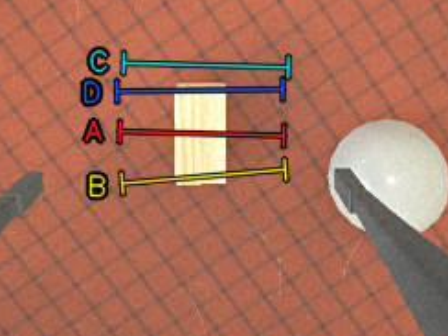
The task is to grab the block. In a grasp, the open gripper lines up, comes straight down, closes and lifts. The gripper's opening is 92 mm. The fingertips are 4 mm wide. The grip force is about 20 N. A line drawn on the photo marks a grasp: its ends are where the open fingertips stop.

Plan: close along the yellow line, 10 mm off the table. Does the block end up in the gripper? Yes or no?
Yes
